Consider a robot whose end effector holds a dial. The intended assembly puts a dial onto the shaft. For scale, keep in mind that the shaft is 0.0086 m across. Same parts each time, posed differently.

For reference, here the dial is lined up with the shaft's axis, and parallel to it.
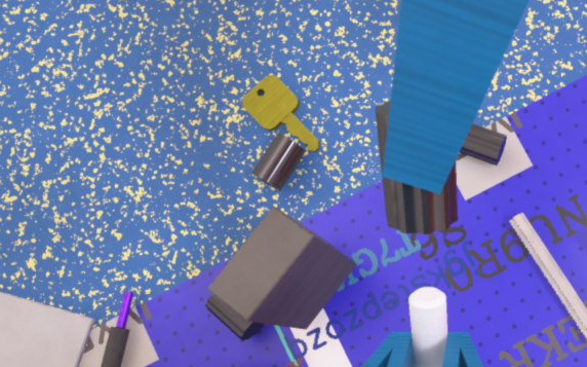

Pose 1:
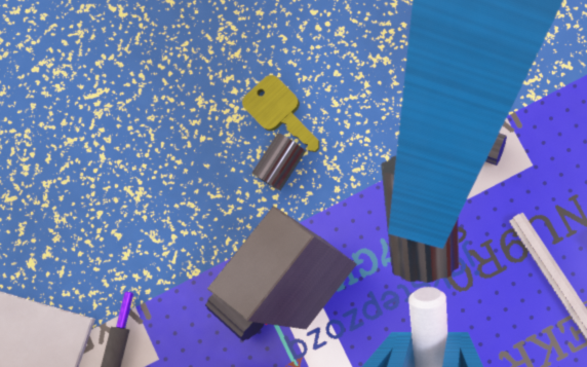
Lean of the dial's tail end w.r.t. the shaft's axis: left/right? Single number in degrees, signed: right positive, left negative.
0
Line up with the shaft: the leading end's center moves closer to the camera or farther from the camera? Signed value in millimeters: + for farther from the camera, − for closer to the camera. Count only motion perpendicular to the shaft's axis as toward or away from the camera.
0.0
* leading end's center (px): (425, 265)
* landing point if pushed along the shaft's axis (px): (427, 294)

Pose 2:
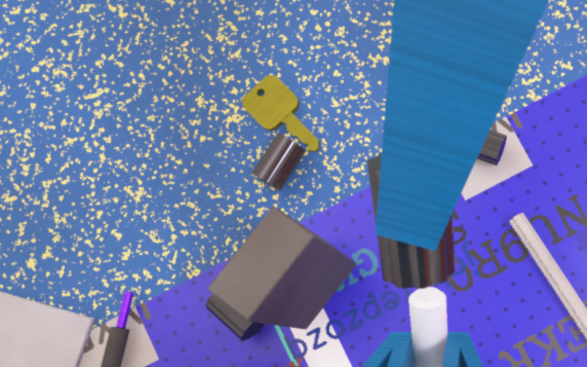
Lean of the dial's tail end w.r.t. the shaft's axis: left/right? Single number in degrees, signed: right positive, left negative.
-1
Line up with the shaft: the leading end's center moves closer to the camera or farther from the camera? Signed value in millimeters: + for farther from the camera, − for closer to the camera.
9.3
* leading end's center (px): (418, 270)
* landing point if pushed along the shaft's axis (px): (422, 317)

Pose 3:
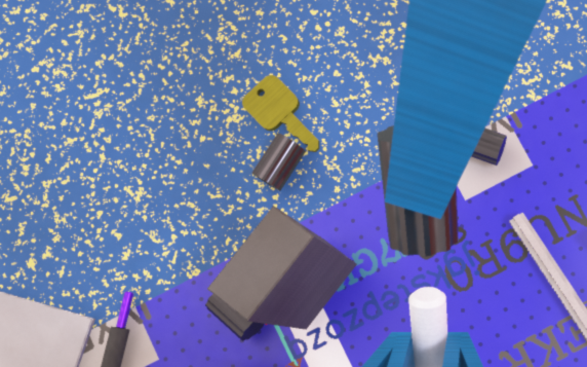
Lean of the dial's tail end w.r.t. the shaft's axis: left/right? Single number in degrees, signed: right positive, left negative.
0
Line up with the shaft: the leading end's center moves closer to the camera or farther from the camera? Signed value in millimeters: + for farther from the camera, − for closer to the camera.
-0.1
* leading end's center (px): (423, 239)
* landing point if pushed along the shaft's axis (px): (427, 294)

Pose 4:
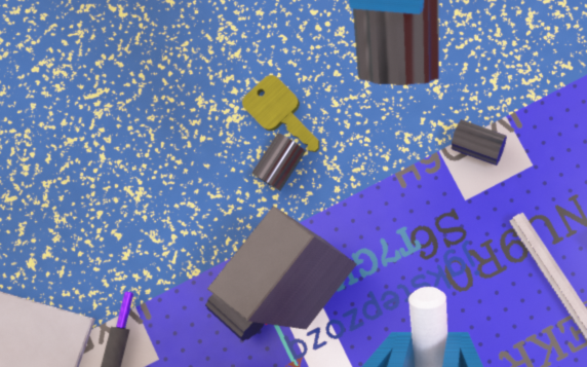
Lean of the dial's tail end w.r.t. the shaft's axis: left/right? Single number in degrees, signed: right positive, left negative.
2
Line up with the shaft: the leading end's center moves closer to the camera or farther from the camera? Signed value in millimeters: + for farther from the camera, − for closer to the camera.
-0.7
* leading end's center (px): (398, 75)
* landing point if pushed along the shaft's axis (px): (415, 293)

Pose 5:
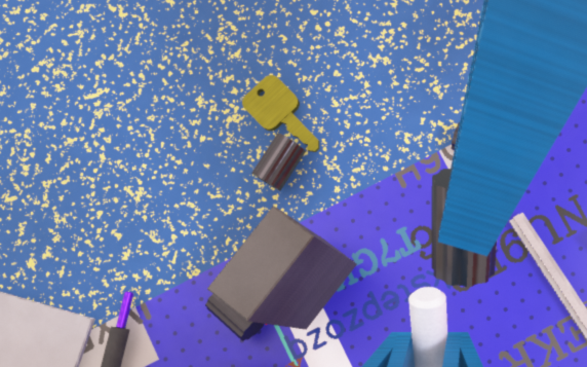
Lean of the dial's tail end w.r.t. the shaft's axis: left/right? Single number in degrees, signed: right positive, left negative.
3
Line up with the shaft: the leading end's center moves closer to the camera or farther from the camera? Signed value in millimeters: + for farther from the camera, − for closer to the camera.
-8.1
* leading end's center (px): (463, 270)
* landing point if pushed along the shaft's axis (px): (463, 274)

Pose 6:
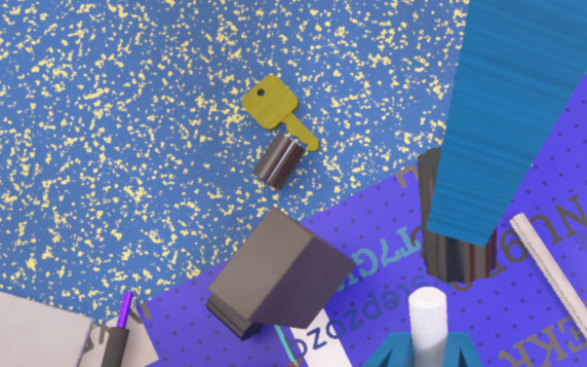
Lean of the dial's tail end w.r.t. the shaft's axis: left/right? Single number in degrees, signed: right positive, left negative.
0
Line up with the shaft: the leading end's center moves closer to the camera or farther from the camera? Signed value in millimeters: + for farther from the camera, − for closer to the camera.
7.5
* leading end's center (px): (460, 265)
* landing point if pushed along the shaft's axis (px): (461, 310)

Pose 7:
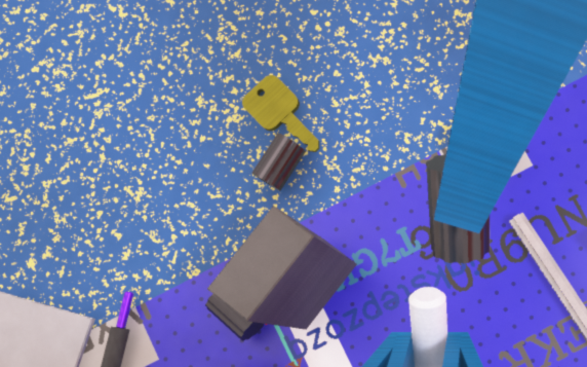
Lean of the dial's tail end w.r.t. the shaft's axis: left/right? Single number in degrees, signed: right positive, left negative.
0
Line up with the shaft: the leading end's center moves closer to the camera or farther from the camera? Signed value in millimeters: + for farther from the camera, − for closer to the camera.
-20.6
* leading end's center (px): (460, 249)
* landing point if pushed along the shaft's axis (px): (460, 250)
